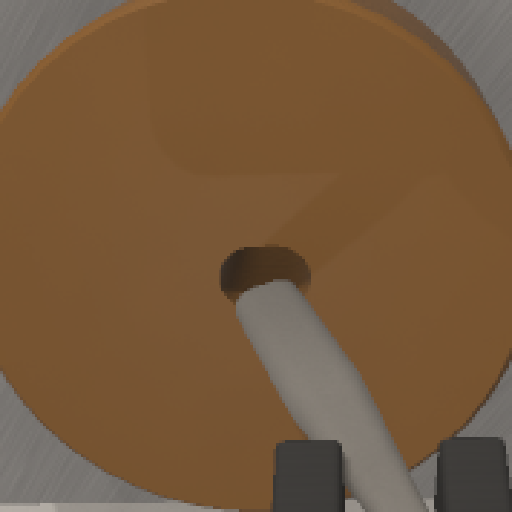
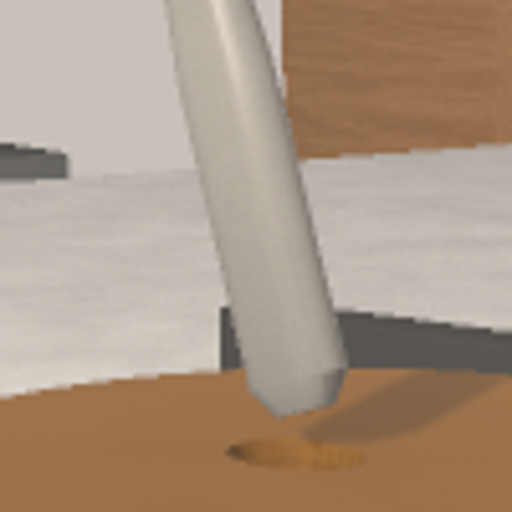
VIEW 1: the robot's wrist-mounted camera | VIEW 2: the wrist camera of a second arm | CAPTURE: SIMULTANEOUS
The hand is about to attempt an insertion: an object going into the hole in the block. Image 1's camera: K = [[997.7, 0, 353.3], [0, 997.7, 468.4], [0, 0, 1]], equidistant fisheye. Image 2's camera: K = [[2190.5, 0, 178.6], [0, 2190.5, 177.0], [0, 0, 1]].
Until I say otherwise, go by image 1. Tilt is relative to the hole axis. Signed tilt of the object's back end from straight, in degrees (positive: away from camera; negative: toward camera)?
-5°
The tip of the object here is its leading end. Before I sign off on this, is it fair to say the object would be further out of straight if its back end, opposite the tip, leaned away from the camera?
No
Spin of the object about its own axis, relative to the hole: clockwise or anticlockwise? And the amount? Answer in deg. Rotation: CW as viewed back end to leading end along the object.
10° anticlockwise
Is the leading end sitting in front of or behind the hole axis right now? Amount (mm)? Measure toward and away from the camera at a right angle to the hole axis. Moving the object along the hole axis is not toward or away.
2 mm behind
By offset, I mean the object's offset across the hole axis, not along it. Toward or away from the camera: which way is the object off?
Away from the camera
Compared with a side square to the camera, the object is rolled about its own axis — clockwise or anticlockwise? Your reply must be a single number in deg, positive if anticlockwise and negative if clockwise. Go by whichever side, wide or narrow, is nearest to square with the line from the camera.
-16
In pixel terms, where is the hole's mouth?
[264, 278]
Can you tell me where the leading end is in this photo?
[263, 296]
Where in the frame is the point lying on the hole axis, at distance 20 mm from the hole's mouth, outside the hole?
[256, 319]
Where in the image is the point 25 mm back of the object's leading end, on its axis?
[295, 347]
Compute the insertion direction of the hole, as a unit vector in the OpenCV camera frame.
[0.00, -0.56, 0.83]
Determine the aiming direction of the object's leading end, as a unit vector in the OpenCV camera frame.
[-0.31, -0.52, 0.79]
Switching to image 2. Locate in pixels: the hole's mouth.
[296, 454]
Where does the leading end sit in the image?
[306, 410]
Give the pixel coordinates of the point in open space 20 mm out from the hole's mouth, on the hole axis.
[294, 296]
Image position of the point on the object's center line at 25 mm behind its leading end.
[260, 218]
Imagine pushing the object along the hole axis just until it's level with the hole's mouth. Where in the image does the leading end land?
[306, 452]
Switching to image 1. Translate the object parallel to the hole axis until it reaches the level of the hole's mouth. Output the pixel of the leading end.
[265, 286]
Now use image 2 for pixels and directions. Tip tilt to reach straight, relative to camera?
13° away from the camera.
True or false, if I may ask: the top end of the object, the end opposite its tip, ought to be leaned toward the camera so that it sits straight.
True
